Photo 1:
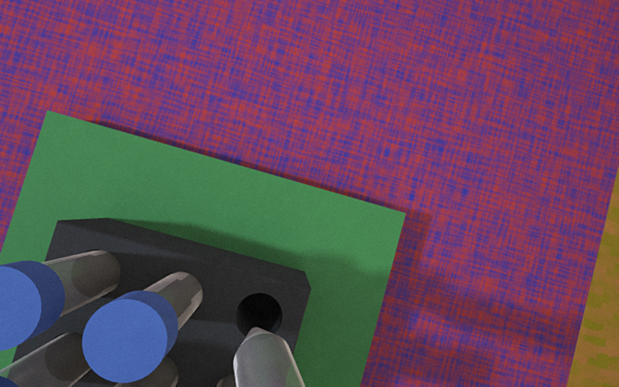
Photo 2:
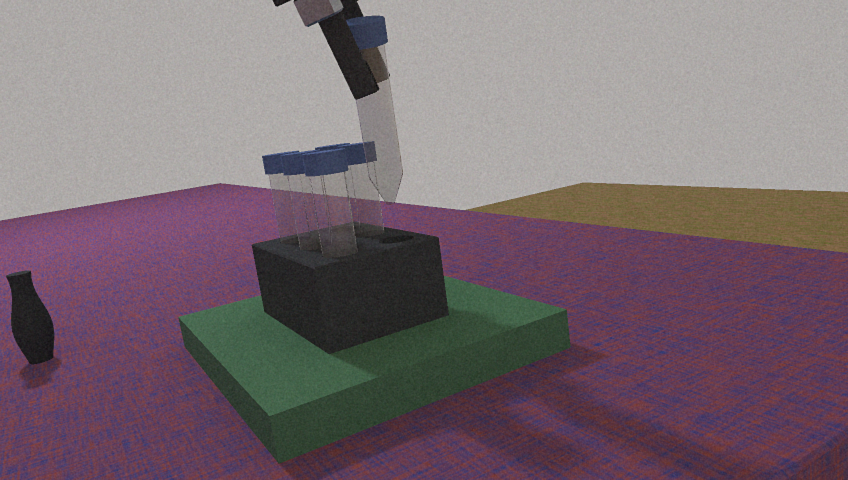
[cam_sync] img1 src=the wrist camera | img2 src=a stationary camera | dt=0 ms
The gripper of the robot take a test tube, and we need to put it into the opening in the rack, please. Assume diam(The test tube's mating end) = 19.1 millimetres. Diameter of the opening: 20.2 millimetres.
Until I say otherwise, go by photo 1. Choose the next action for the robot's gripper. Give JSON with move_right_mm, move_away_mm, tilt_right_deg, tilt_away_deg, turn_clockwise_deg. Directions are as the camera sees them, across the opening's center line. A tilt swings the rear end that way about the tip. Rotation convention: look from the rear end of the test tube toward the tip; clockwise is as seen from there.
{"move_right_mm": 0.1, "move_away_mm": -0.3, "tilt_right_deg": -14, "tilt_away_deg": -10, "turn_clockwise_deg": 0}
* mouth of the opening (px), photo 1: (259, 316)
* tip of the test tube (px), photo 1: (255, 333)
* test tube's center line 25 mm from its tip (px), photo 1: (266, 374)
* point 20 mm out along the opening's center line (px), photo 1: (255, 331)
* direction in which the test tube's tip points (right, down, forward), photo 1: [-0.28, -0.17, 0.95]
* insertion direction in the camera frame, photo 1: [-0.07, 0.04, 1.00]
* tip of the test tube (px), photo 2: (390, 203)
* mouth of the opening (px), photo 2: (396, 239)
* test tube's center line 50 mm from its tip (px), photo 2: (377, 118)
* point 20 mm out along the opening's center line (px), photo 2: (391, 205)
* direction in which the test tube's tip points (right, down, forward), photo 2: [0.12, 0.87, 0.47]
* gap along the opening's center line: 21 mm
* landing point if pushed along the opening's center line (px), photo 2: (395, 239)
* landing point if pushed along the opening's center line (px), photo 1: (258, 317)
